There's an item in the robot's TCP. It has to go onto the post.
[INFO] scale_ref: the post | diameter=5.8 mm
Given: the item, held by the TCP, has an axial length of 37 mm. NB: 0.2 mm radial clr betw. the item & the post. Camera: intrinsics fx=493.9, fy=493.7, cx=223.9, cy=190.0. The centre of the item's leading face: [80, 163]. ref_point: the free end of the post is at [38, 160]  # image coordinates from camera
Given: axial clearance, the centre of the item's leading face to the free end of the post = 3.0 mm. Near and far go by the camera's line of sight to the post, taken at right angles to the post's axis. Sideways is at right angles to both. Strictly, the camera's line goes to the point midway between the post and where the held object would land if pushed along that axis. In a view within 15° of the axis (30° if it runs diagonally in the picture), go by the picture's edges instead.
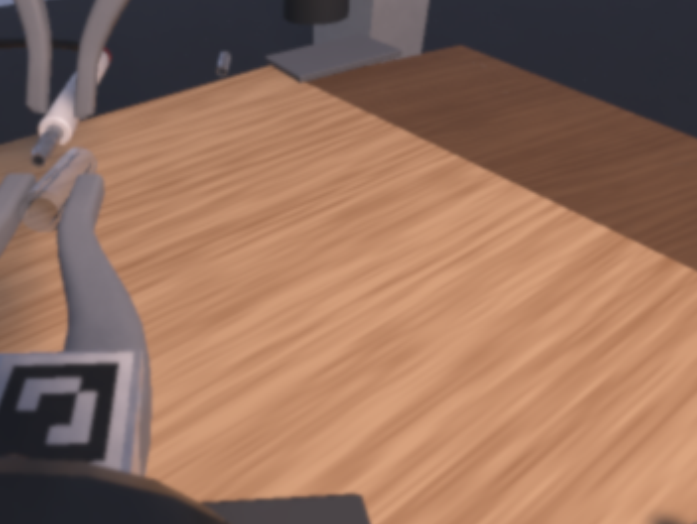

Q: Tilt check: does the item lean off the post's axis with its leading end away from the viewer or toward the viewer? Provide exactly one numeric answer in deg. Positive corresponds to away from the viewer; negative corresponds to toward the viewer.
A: 8
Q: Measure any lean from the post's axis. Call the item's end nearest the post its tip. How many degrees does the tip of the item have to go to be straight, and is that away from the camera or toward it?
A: 8°, toward the camera
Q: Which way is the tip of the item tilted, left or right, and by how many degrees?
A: Right, 6 degrees
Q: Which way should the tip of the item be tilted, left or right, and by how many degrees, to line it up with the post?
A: Left, 6 degrees
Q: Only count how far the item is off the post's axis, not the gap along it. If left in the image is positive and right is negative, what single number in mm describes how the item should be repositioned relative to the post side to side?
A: +10.5 mm
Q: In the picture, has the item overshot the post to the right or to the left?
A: It has overshot to the right.
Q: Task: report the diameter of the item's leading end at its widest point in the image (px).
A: 35
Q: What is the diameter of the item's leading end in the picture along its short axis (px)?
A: 32
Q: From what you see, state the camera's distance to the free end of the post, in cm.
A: 15.0 cm
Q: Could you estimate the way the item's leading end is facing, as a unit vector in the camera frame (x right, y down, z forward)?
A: [-0.06, -0.32, 0.94]
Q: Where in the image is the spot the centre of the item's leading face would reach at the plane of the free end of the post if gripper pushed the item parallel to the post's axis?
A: [82, 159]
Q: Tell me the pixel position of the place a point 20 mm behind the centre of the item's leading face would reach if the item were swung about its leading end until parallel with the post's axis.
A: [65, 199]
